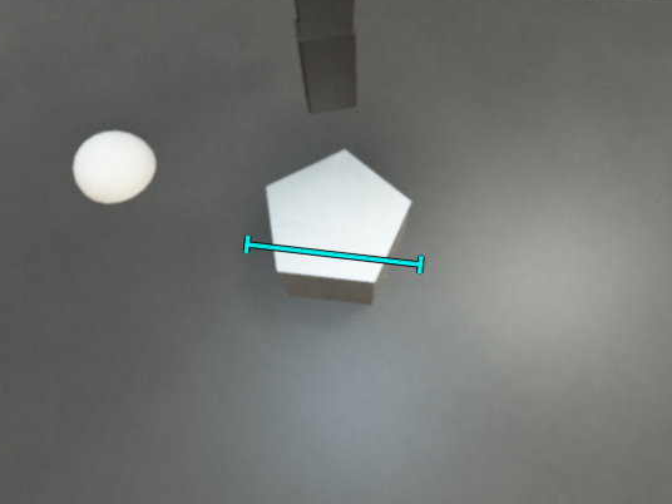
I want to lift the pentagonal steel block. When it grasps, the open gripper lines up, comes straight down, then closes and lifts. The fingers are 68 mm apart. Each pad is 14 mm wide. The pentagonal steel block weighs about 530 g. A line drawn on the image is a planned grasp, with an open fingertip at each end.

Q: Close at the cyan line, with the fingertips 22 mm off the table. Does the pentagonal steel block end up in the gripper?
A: Yes
